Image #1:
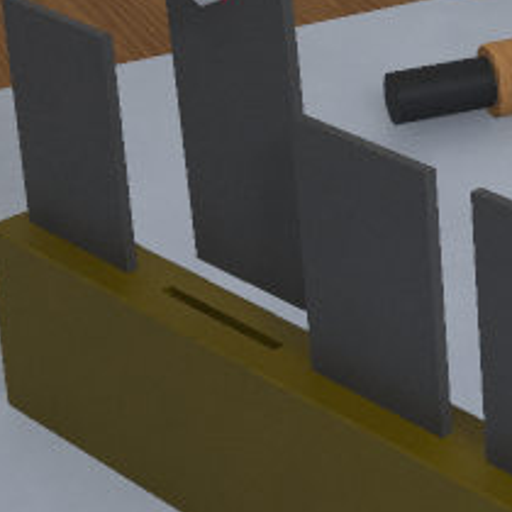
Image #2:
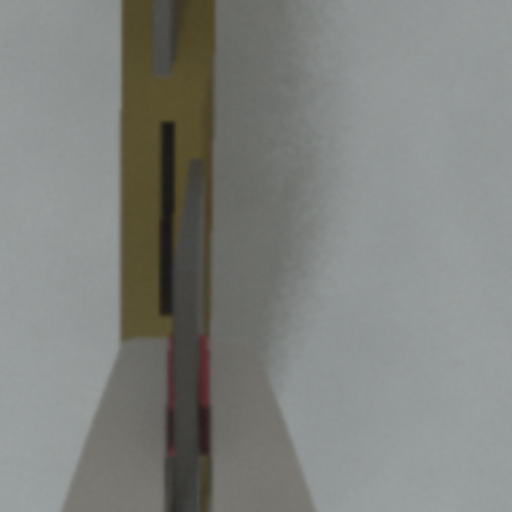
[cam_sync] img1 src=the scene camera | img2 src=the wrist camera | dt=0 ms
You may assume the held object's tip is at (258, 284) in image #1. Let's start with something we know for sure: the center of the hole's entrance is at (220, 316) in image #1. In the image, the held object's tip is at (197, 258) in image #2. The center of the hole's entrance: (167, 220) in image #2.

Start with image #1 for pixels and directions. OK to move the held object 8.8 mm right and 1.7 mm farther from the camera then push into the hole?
Not yet. That move goes the wrong way. Move the held object 8.8 mm left and 1.7 mm farther from the camera. Then guide it straight in.
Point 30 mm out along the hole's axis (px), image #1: (208, 190)
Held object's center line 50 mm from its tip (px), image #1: (235, 70)
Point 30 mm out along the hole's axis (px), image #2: (163, 252)
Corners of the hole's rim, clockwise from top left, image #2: (160, 121), (175, 121), (173, 316), (158, 316)
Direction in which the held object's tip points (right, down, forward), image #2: [0.02, -0.17, 0.99]
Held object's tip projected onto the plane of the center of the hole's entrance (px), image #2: (196, 250)
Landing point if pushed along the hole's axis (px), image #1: (261, 316)
